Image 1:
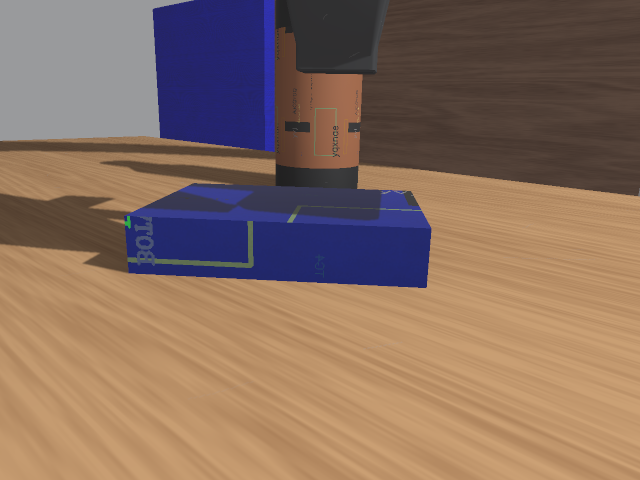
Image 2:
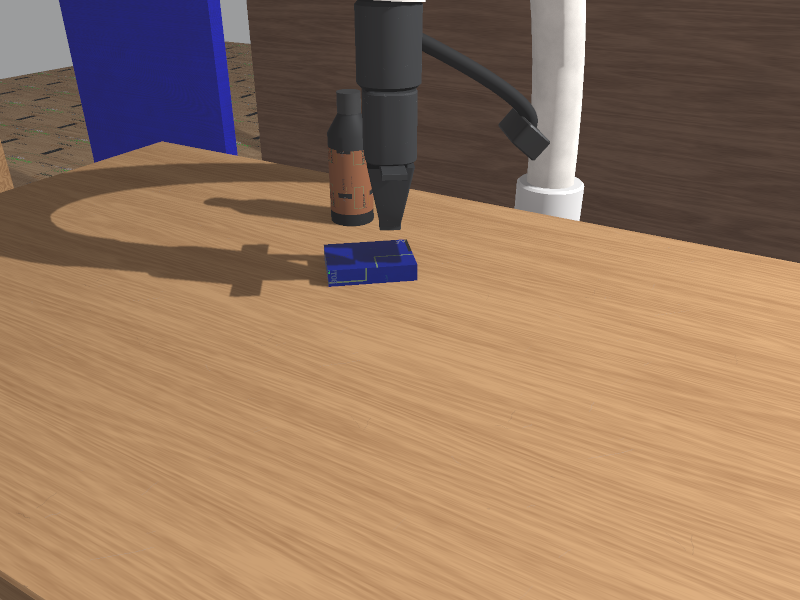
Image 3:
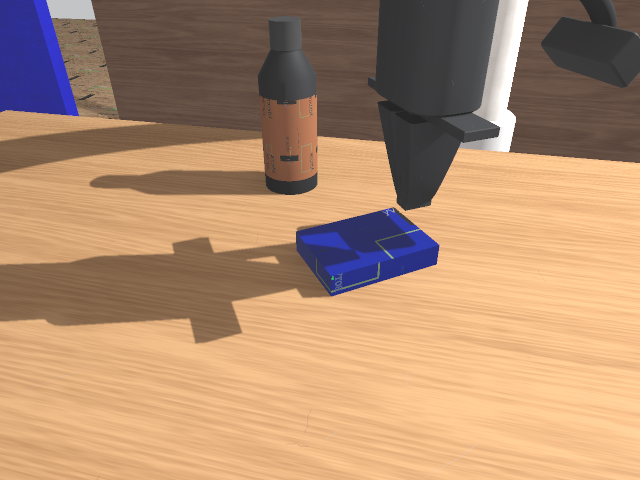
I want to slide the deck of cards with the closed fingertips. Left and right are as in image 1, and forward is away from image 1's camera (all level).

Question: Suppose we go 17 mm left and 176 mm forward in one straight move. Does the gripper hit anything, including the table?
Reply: Yes
